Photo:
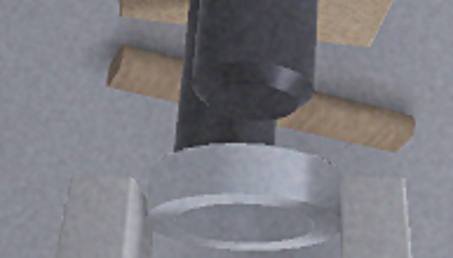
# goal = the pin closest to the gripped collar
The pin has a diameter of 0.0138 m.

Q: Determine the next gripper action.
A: Move the gripped collar 0.7 mm farther from the camera. Then slide it straight on.

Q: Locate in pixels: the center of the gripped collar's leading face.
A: (247, 176)

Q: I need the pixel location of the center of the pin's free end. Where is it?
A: (252, 103)

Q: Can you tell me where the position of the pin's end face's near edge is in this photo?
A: (253, 84)

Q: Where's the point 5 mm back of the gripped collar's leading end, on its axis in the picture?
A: (245, 220)

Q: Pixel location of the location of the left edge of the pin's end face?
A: (206, 100)

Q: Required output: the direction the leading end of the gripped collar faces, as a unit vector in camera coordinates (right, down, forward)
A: [0.00, -0.91, 0.43]

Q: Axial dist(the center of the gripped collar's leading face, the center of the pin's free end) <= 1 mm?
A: No

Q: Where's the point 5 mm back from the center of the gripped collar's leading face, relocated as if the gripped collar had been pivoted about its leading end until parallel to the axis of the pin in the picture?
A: (244, 220)

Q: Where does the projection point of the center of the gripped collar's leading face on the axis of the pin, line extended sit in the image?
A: (246, 178)

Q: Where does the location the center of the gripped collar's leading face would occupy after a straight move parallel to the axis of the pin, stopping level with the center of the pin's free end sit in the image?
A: (253, 100)
